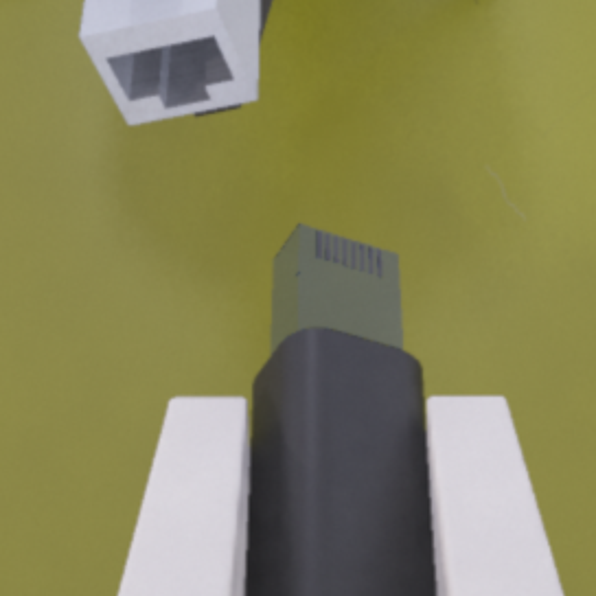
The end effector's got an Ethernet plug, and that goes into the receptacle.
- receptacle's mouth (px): (170, 69)
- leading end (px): (335, 255)
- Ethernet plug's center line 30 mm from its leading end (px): (338, 512)
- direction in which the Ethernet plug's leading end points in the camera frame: [0.01, -0.68, 0.73]
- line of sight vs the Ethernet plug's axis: 50°
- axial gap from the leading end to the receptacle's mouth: 11.4 mm
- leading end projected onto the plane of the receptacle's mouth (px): (333, 172)
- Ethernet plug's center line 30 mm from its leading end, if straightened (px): (342, 520)

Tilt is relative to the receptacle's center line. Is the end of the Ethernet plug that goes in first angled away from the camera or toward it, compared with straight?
away

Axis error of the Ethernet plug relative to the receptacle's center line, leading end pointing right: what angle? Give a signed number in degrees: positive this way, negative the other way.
1

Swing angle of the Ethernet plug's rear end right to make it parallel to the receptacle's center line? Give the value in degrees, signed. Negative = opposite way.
1

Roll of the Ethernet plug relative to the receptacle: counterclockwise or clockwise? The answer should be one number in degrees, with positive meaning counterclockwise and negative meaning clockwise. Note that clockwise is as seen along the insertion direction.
-41

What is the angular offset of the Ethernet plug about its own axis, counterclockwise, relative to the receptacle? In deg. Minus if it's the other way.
-41

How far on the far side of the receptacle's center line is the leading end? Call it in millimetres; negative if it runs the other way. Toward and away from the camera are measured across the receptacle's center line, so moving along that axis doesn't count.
16.1

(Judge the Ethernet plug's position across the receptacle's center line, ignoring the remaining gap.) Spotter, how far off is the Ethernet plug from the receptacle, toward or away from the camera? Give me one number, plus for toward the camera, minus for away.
-16.1 mm
